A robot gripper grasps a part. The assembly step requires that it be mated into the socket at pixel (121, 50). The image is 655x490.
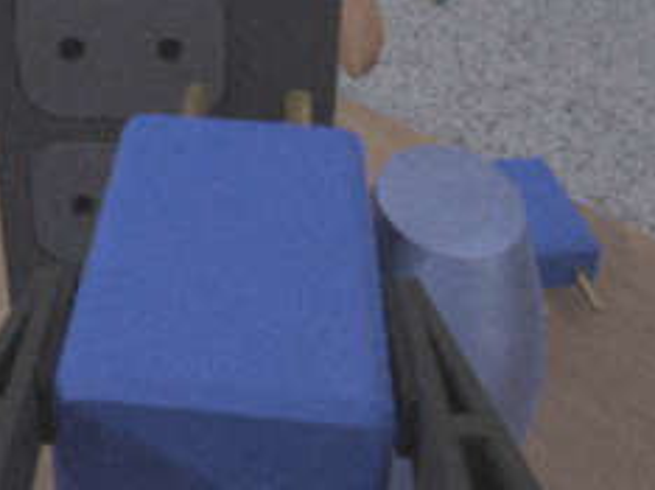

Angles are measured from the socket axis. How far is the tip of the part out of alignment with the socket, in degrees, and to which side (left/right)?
5 degrees, right
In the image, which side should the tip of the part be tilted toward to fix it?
Left
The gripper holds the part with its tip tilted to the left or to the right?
The tip is tilted to the right.
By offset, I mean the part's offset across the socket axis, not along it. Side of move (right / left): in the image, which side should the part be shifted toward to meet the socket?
Left
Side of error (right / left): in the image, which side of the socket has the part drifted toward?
Right
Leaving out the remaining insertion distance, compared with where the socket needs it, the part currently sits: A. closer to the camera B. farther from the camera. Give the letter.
B
